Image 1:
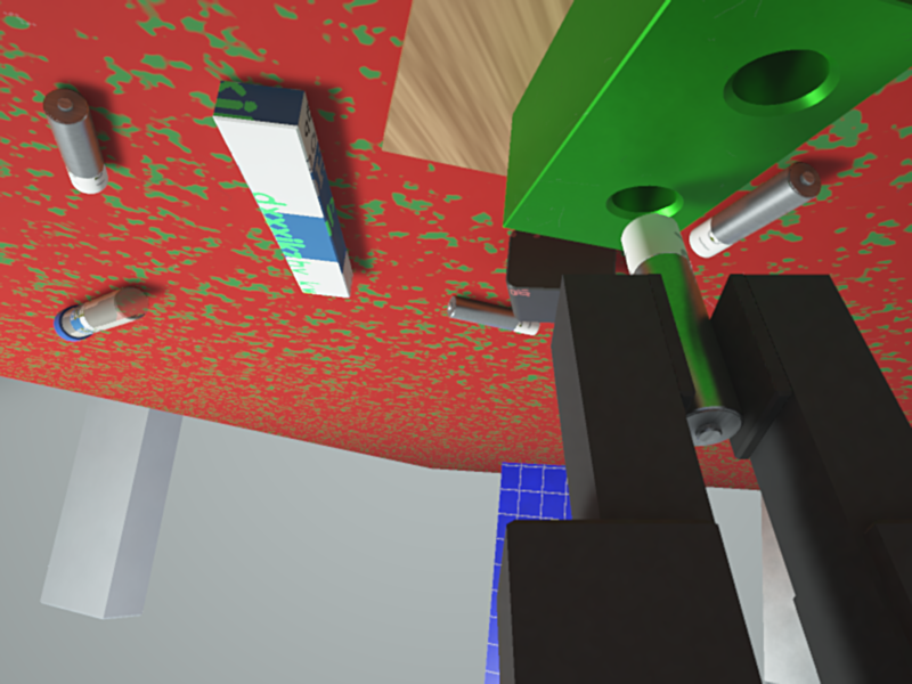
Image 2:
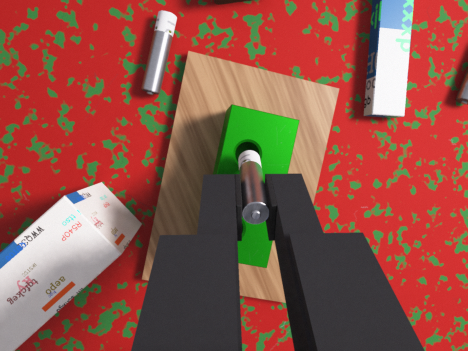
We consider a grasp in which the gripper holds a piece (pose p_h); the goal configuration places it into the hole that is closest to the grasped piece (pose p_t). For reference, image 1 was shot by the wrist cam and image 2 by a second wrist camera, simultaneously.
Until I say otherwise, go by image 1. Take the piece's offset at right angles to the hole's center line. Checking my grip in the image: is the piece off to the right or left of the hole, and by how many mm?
Right, 1 mm
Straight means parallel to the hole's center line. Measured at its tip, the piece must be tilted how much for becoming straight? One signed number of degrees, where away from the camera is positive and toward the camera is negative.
-23.9°
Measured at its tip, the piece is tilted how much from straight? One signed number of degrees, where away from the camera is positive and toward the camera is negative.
+23.9°
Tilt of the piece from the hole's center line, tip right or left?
left
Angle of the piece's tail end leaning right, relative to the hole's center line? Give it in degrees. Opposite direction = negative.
+11.5
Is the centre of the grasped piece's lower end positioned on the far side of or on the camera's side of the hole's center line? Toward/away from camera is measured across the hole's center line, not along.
camera's side
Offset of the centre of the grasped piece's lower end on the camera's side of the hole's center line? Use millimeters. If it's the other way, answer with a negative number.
+2
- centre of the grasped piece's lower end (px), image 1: (649, 234)
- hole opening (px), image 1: (644, 204)
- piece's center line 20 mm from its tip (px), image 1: (672, 310)
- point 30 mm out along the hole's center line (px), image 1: (639, 350)
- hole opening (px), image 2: (247, 154)
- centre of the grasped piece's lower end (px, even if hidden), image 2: (249, 159)
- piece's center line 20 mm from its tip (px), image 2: (251, 180)
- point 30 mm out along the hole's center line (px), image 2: (258, 154)
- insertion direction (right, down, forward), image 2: [-0.12, -0.07, 0.99]
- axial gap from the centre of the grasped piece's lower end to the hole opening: 8 mm
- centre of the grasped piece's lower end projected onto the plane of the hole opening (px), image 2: (246, 159)
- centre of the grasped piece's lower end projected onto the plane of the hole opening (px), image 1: (650, 198)
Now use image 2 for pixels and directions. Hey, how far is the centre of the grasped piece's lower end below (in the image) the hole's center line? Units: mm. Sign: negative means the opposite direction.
+3
